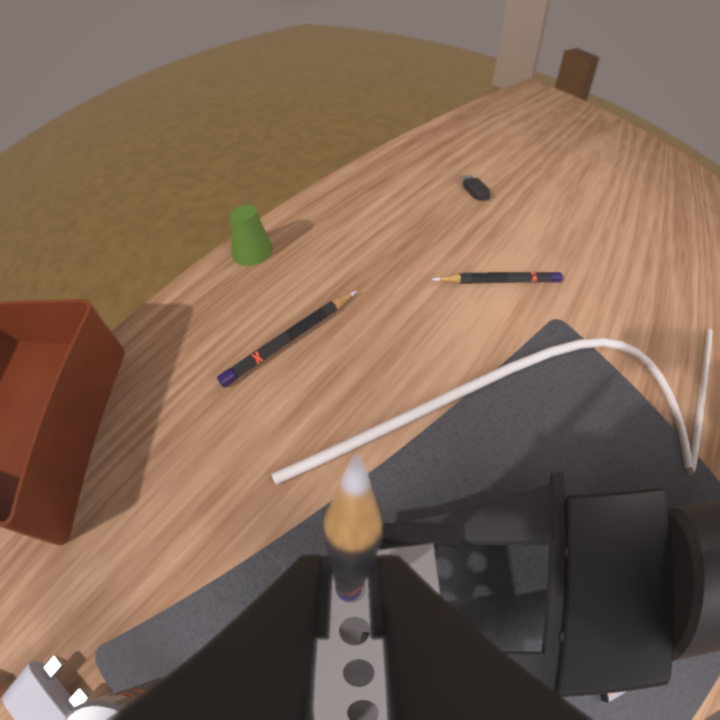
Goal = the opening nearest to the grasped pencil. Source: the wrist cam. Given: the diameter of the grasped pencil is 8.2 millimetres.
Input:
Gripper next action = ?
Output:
Tilt the grasped pencil's back end 6 deg toward the bottom of the picture, pivoting on its leading end. Then slide it straight in.
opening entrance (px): (350, 588)
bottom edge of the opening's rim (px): (350, 602)
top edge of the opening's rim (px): (350, 573)
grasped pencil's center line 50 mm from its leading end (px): (350, 566)
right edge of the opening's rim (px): (366, 587)
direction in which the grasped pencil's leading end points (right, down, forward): [-0.01, 0.64, 0.77]

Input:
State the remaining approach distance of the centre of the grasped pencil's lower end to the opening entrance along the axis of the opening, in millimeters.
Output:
Can't tell exactly from nearly end-on: about 4 to 20 mm. A look from the side would help.
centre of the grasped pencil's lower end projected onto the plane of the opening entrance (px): (348, 589)
